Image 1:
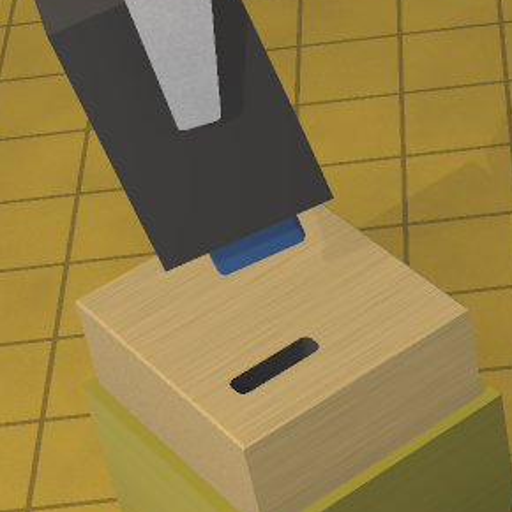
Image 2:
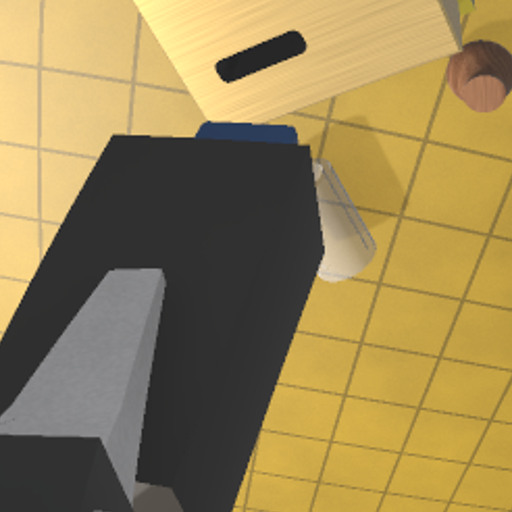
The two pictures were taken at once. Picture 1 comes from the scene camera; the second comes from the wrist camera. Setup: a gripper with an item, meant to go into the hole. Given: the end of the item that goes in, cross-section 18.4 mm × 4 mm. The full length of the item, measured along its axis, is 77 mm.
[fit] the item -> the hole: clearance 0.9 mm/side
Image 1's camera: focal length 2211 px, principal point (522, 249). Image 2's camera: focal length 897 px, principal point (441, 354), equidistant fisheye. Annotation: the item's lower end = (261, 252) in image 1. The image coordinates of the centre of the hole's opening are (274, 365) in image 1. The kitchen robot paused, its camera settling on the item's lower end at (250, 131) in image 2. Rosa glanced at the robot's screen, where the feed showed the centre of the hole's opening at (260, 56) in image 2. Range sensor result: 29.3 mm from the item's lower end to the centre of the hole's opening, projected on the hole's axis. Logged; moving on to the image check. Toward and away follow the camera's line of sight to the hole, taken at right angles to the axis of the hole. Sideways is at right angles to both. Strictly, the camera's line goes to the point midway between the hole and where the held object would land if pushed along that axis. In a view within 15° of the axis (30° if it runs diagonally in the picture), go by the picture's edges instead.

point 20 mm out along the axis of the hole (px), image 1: (257, 291)
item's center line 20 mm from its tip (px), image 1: (228, 184)
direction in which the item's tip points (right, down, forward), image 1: [0.23, 0.64, 0.73]
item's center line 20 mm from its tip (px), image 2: (213, 206)
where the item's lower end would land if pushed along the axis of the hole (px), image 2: (272, 57)
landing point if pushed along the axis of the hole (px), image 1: (286, 362)
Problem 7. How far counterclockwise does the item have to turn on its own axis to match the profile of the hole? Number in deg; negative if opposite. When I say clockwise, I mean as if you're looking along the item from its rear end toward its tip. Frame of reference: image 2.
21
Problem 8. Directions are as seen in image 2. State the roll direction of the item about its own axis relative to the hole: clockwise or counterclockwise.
clockwise
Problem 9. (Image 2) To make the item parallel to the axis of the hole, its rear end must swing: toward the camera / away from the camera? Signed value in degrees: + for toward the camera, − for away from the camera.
9
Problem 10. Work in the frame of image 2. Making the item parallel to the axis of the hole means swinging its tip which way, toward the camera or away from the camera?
away
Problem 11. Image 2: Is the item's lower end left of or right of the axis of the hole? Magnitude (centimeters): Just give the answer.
right, 0.24 cm
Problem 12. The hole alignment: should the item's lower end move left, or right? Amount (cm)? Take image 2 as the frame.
left, 0.24 cm
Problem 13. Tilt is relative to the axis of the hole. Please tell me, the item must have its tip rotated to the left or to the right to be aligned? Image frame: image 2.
To the left.
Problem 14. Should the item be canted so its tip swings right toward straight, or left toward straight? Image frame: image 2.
Left
